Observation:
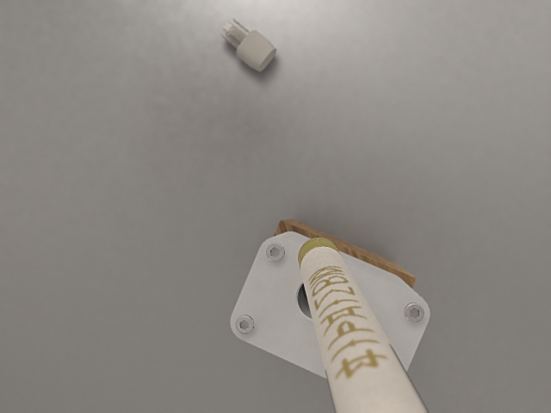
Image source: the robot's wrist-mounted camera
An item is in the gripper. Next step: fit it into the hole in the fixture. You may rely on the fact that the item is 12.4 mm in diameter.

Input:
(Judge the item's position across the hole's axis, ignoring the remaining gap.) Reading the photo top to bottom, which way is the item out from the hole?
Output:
Toward the top
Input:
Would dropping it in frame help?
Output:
Yes
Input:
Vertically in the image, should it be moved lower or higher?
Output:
Lower
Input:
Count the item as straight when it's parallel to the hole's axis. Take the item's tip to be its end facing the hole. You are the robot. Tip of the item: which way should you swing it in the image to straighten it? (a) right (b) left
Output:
a
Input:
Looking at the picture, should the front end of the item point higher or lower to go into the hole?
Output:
lower
